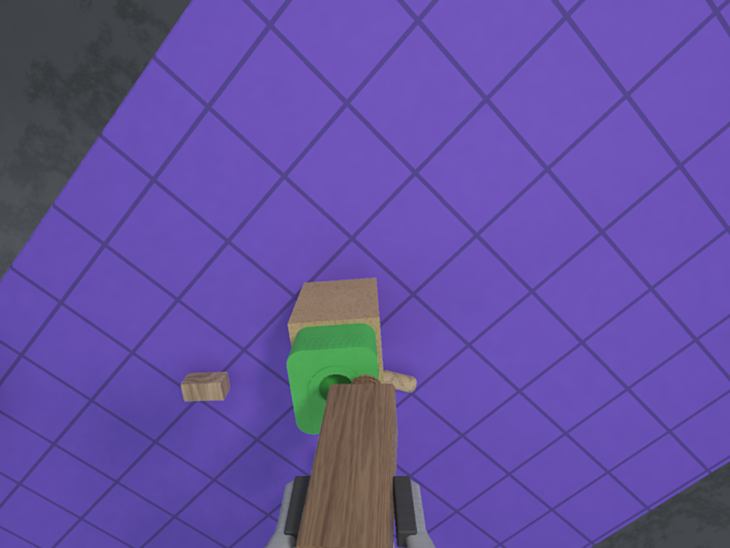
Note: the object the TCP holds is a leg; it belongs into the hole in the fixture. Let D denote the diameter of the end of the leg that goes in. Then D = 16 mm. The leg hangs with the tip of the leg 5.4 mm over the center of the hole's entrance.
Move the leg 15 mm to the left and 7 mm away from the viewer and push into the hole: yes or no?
No. Swing the leg's tail end 4 deg to the right and 3 deg toward the viewer, pivoting on its tip. Then make that move, and slide it straight in.
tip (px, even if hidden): (366, 387)
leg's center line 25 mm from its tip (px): (362, 425)
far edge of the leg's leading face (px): (365, 399)
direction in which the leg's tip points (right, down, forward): [0.08, -0.38, 0.92]
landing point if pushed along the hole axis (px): (366, 380)
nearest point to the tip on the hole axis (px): (335, 397)
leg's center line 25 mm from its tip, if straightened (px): (367, 423)
